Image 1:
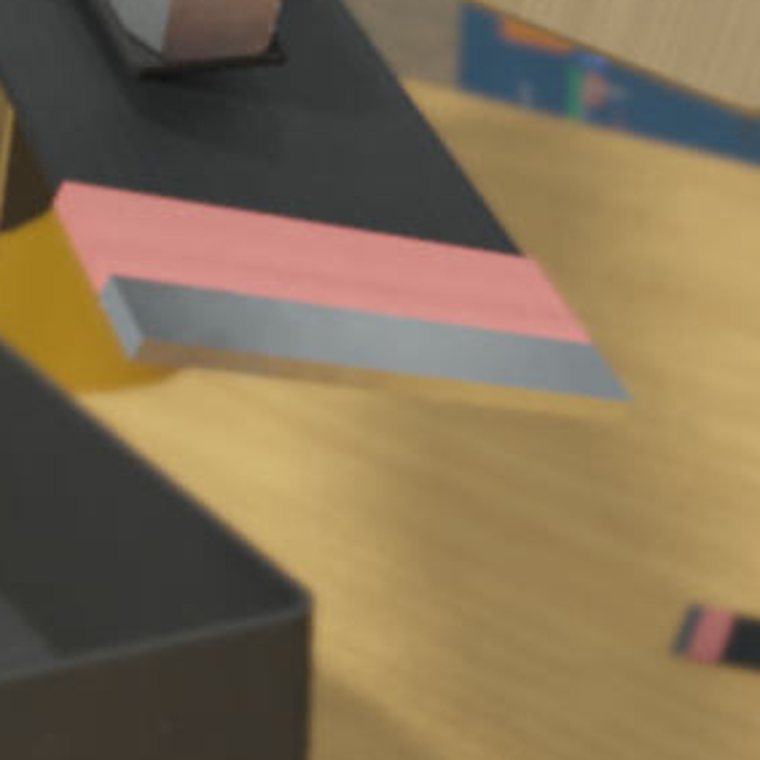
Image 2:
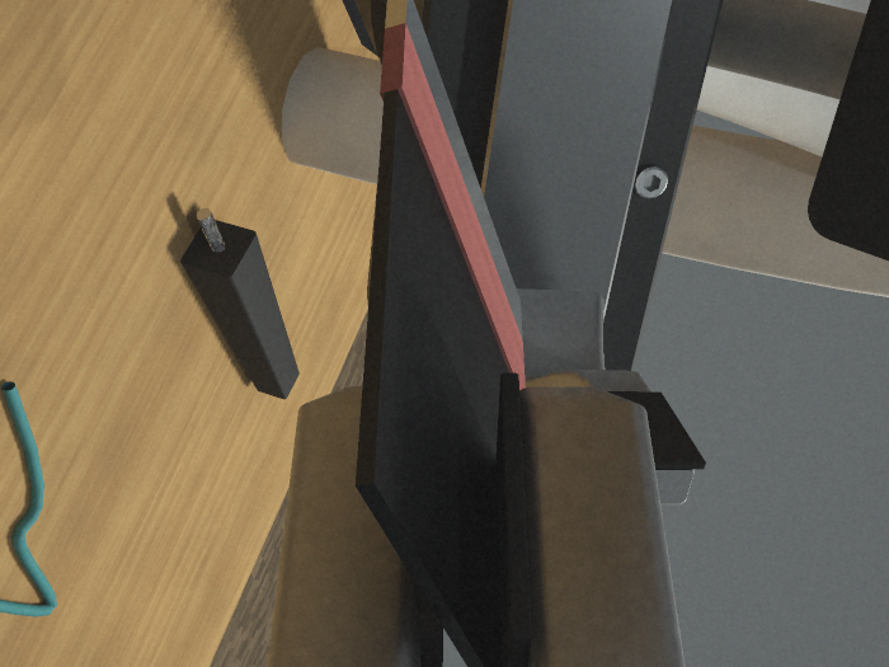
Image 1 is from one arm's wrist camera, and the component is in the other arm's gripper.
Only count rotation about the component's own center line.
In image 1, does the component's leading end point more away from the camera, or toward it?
Toward
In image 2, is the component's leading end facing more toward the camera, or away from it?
Away
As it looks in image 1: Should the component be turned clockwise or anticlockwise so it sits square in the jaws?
Anticlockwise
